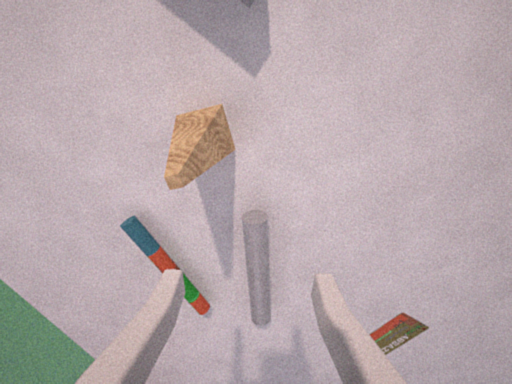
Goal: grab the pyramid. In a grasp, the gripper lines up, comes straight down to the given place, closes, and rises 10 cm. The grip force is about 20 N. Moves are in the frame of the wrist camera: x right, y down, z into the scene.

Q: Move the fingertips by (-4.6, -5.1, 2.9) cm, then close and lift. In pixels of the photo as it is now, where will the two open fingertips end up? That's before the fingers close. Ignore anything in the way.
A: (117, 175) and (220, 178)

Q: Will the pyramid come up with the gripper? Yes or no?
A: Yes

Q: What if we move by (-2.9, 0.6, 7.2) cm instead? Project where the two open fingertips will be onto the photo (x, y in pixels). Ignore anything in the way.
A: (172, 255) and (251, 257)

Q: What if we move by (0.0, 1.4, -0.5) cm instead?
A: (180, 318) and (315, 321)

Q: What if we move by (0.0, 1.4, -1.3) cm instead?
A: (174, 329) and (319, 332)

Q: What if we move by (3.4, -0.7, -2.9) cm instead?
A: (258, 294) and (431, 298)
